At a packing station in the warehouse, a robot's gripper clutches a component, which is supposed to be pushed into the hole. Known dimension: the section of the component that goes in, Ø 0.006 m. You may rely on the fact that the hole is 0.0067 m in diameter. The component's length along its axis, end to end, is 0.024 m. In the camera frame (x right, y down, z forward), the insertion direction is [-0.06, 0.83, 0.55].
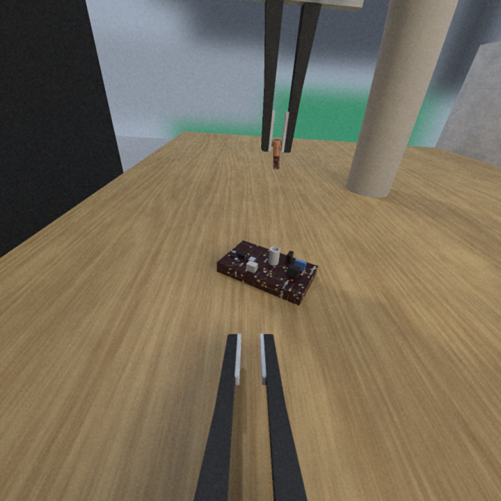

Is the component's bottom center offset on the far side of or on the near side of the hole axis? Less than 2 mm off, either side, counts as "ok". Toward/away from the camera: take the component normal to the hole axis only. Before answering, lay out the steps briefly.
Bottom at (276, 168), hole at (275, 249)
Gap along the axis ≈ 60.7 mm
Pushed straight in, it lands at (269, 228)
Its miss has a component of 19.6 px to the far side
Scale that way ≈ 0.52 px/mm
Offset = 19.6 / 0.52 = 37.7 mm
So: far side

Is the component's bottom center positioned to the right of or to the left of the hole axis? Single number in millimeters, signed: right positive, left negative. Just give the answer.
-8.0

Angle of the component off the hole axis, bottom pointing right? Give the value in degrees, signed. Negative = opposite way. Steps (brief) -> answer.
Bottom at (276, 168)
20 mm back along its center line: (276, 144)
If it were straight, that would be at (279, 144)
The difference has a component of 2.7 px left
At about 1.18 px/mm, that's 2.7 / 1.18 = 2.3 mm
Its tail end leans asin(2.3 / 20) = 7° that way, so its bottom points right
So: +7

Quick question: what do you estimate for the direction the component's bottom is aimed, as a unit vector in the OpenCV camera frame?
[0.06, 0.81, 0.58]

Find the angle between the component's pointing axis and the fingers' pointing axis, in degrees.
7°
